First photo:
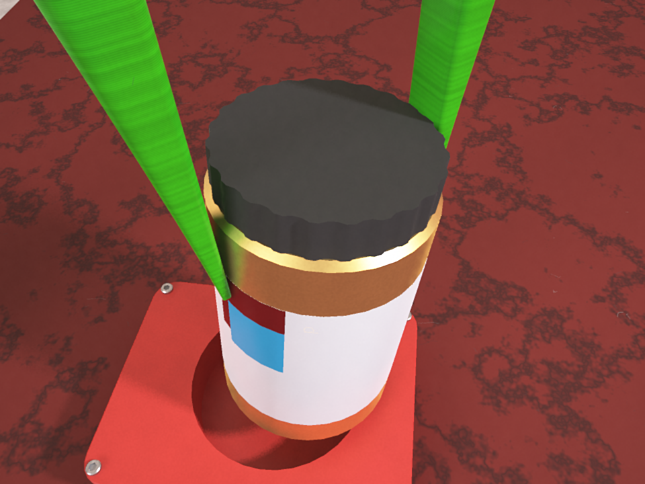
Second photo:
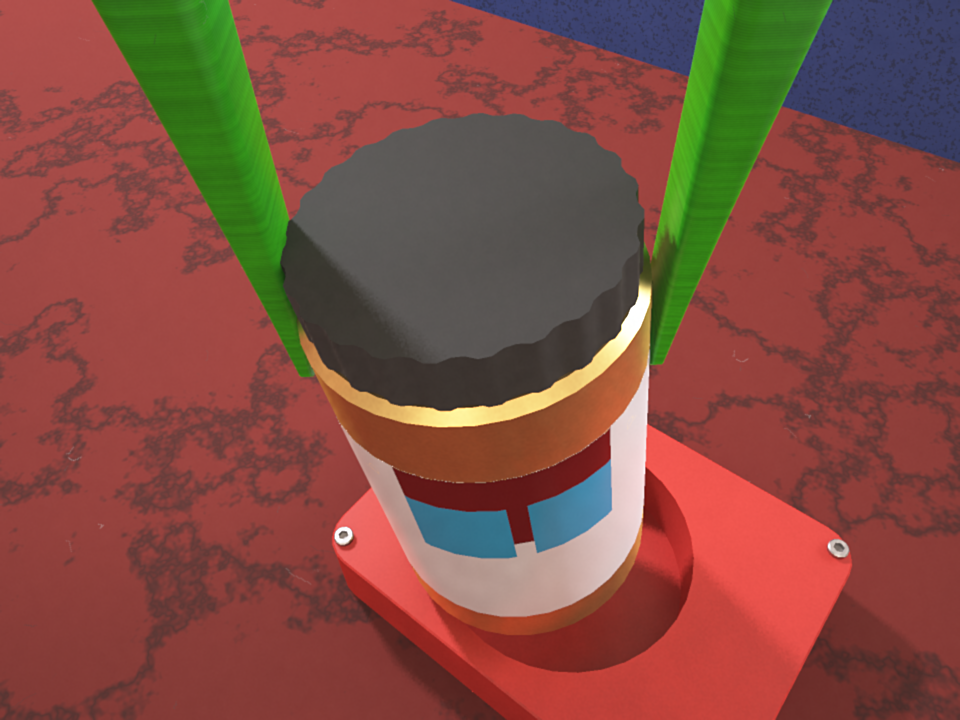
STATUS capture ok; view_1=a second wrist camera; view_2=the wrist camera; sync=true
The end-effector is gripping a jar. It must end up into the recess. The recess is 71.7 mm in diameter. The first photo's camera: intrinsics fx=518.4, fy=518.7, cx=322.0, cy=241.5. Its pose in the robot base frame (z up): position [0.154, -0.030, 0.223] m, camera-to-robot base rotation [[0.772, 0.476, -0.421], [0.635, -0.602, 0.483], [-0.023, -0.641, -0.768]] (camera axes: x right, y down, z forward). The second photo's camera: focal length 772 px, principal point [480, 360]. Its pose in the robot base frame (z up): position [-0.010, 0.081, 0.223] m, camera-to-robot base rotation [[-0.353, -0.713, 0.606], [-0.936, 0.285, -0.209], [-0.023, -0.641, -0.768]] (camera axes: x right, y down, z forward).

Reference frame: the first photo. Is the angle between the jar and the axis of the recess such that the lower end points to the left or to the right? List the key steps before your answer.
Lower end at [306, 363]
50 mm back along its center line: [314, 285]
If it were straight, that would be at [299, 293]
The difference has a component of 16.3 px to the right
At about 3.0 px/mm, that's 16.3 / 3.0 = 5.4 mm
Its upper end leans asin(5.4 / 50) = 6° that way, so its lower end points to the left
Final answer: left

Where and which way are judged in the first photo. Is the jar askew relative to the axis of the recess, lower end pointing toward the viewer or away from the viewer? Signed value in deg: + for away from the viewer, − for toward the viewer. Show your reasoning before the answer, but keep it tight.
Lower end at [306, 363]
50 mm back along its center line: [314, 285]
If it were straight, that would be at [299, 293]
The difference has a component of 6.4 px away from the viewer
At about 2.48 px/mm, that's 6.4 / 2.48 = 2.6 mm
Its upper end leans asin(2.6 / 50) = 3° that way, so its lower end points toward the viewer
Final answer: -3

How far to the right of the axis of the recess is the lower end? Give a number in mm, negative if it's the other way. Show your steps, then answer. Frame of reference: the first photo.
Lower end at [306, 363], recess at [278, 379]
Gap along the axis ≈ 7.5 mm
Pushed straight in, it lands at [307, 371]
Its miss has a component of 29.2 px to the right
Scale that way ≈ 2.42 px/mm
Offset = 29.2 / 2.42 = 12.1 mm
Final answer: +12.1

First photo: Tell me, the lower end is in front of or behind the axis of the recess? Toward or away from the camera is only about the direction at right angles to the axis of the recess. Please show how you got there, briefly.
The first photo: lower end at [306, 363], recess at [278, 379]
The second photo: lower end at [522, 520], recess at [563, 541]
Let g be the gap along the axis, d the offset away from the first photo's camera, and s the offset to the right in the first photo
s ≈ 12.1 mm
In the first photo it looks 3.7 mm out along the axis: 0.43 g + 0.9 d - 0.06 s = 3.7
In the second photo it looks 4.0 mm out along the axis: 0.45 g - 0.88 d + 0.14 s = 4.0
Solving: g = 7.6 mm, d = 1.3 mm
Final answer: behind
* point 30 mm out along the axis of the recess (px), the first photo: [271, 343]
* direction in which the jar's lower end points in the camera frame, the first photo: [-0.08, 0.69, 0.72]
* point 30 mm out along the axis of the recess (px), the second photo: [571, 487]
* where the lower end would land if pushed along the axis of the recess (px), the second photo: [521, 532]

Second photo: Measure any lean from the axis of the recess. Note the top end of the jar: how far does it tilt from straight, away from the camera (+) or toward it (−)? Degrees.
-2°
